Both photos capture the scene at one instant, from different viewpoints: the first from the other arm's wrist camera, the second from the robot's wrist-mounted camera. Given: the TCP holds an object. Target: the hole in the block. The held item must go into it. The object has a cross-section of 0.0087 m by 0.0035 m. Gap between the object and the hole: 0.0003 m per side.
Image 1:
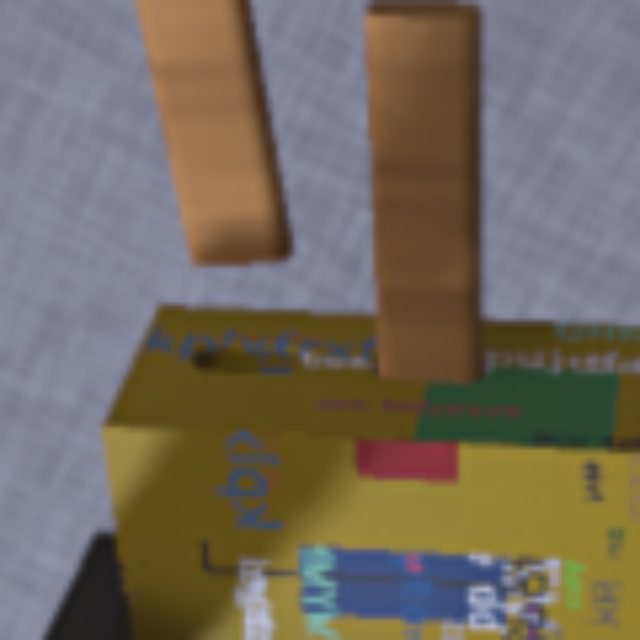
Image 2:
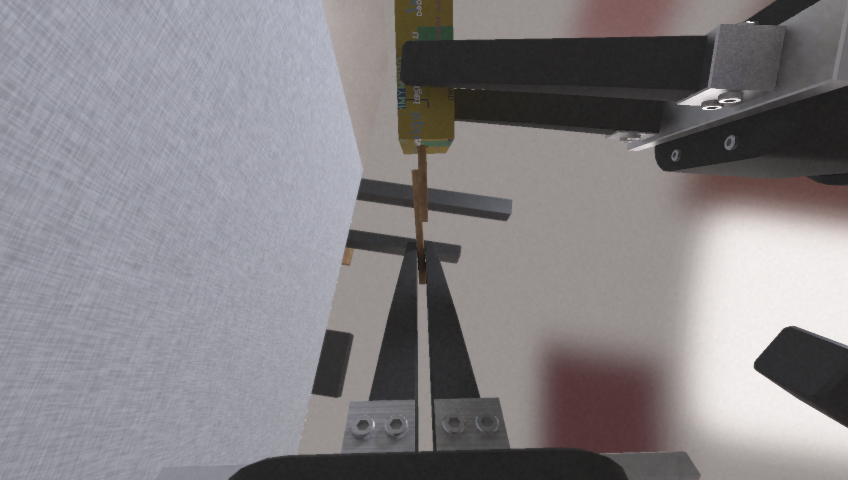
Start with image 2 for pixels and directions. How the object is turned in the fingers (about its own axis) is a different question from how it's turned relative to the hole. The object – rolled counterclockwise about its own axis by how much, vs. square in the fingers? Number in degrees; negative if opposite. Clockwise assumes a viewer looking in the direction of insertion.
0
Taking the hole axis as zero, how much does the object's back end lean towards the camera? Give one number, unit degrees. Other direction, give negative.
-5
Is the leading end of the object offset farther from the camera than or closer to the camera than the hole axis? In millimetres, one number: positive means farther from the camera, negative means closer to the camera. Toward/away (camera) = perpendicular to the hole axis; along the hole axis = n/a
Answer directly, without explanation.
1
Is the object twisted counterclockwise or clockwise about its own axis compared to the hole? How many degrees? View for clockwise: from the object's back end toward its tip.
0 deg
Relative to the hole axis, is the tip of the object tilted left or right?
Left
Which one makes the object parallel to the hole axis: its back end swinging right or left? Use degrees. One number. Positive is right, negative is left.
-2
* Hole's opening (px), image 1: (249, 358)
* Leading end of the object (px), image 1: (242, 255)
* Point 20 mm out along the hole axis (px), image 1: (231, 132)
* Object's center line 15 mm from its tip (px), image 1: (209, 84)
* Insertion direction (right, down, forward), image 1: [0.01, 0.82, 0.58]
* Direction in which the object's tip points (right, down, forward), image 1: [0.11, 0.79, 0.60]
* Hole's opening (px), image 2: (421, 151)
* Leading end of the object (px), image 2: (415, 169)
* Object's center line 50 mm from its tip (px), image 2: (422, 276)
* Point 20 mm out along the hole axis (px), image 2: (422, 196)
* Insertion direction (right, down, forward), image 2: [-0.02, -0.99, -0.11]
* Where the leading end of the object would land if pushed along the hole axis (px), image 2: (415, 151)
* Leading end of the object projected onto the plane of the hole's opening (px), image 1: (249, 339)
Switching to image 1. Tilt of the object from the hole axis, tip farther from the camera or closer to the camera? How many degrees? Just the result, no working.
Farther, 1 deg
